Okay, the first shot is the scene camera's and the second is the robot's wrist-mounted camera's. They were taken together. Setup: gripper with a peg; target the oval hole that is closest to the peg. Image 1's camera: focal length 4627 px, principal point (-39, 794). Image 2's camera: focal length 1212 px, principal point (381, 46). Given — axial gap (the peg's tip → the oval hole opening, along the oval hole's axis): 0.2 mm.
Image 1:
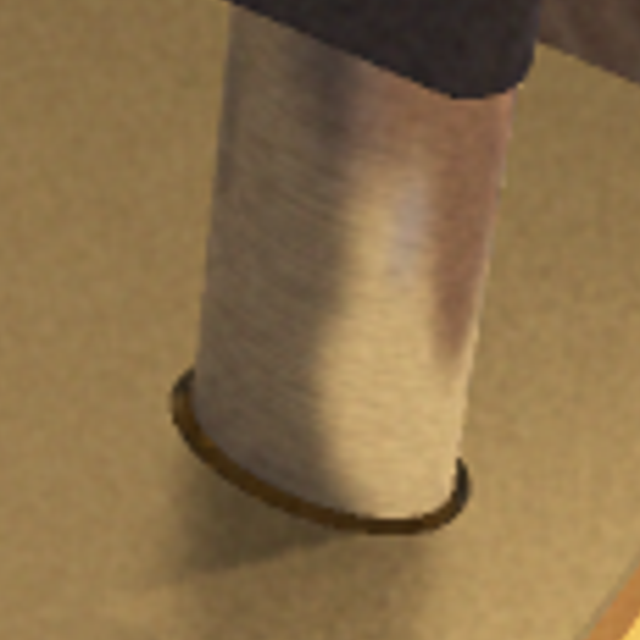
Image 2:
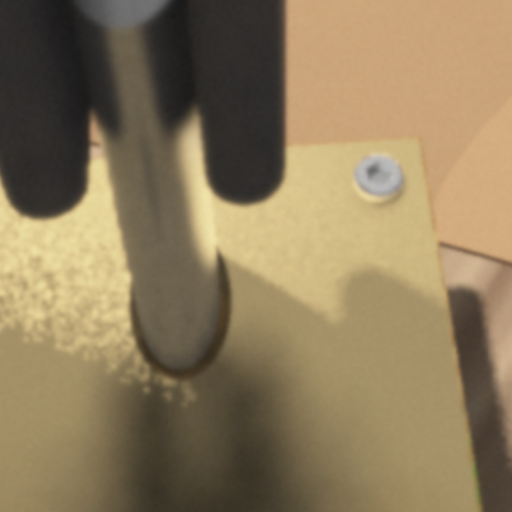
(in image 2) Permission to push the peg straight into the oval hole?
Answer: Yes. It's lined up and straight, so push it straight in.

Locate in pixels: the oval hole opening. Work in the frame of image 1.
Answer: (318, 444)

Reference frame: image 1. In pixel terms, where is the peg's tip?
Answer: (321, 441)

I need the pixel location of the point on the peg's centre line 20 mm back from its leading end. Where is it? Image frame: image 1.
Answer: (357, 160)

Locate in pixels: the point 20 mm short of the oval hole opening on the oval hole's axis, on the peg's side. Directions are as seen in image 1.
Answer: (355, 164)

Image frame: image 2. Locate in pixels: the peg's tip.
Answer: (179, 298)

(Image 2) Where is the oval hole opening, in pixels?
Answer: (180, 299)

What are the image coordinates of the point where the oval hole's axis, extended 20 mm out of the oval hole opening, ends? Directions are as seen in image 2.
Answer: (165, 199)

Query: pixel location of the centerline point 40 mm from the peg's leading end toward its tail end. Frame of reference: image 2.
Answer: (142, 61)

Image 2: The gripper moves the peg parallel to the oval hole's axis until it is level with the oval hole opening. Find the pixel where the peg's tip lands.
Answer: (179, 299)

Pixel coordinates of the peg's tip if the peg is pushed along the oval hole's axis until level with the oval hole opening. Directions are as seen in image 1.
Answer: (320, 443)
